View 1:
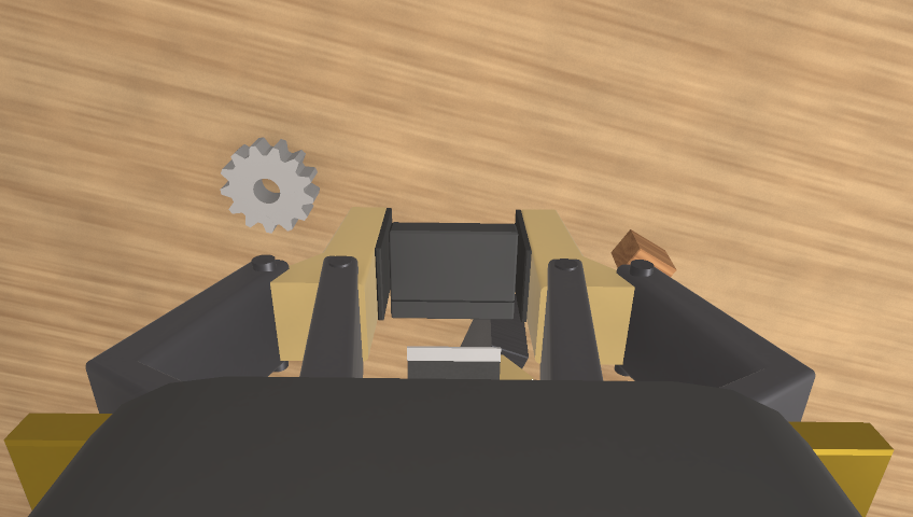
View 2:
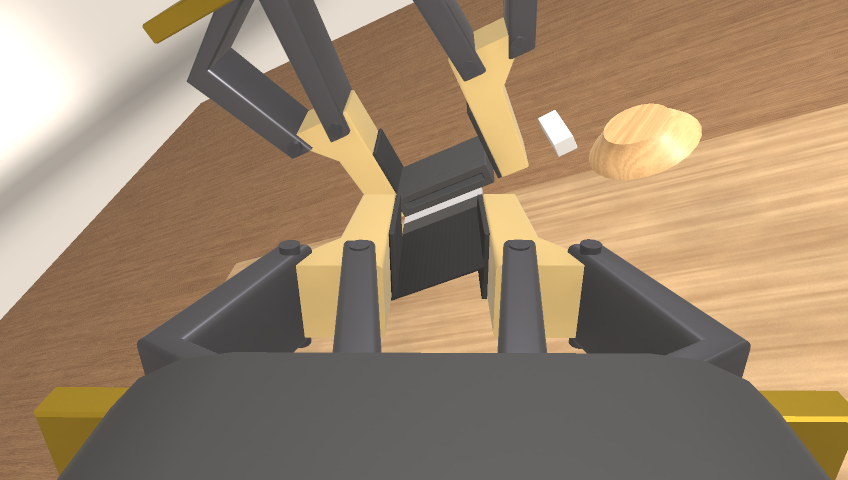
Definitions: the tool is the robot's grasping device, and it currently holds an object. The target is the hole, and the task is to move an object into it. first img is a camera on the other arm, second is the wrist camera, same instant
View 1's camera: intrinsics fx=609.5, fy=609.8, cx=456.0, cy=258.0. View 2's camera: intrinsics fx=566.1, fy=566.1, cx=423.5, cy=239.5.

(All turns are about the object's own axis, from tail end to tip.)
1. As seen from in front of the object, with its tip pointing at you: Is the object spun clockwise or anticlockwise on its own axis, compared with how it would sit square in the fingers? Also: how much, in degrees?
Clockwise, 25.2 degrees
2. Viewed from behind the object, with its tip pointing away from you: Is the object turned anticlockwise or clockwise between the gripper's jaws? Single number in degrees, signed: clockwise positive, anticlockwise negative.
-25.2
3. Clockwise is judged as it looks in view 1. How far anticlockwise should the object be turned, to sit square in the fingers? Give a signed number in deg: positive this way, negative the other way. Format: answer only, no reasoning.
+25.2
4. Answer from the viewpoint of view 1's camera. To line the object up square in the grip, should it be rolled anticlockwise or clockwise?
Anticlockwise
